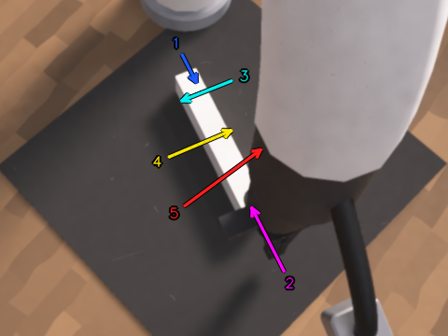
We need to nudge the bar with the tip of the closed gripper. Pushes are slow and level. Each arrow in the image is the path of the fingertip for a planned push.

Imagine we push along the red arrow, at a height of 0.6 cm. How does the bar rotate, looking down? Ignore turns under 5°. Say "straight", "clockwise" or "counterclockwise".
counterclockwise
